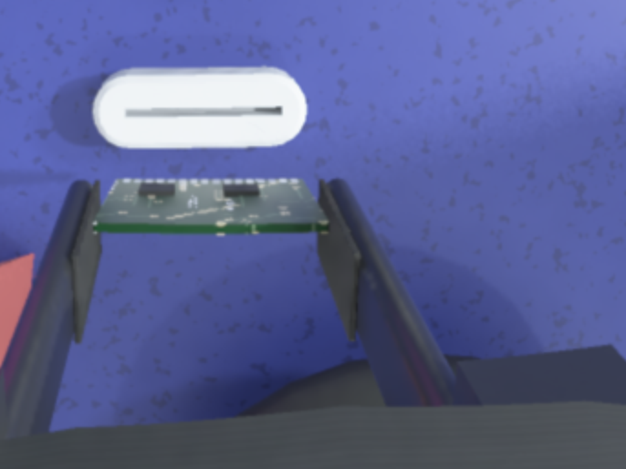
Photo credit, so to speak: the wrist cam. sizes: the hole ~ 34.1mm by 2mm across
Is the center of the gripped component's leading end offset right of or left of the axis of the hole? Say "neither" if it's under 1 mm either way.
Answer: neither

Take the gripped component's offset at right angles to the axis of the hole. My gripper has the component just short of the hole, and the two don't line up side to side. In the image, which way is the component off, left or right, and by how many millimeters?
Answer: Right, 1 mm

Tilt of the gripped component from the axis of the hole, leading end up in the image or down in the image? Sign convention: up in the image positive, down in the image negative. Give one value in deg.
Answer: -5.4

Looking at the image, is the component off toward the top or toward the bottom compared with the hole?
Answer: It's off toward the bottom of the image.

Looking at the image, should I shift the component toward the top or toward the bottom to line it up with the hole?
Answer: Shift it toward the top of the image.
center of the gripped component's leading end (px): (209, 183)
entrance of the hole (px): (203, 112)
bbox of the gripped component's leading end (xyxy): [116, 178, 302, 187]
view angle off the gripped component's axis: 9.5°

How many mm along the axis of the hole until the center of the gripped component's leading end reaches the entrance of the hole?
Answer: Unclear when looking along the axis: about 27 to 49 mm. A look from the side would help.
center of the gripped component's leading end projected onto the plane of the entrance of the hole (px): (206, 143)
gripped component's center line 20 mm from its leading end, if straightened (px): (211, 215)
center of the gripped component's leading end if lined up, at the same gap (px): (206, 147)
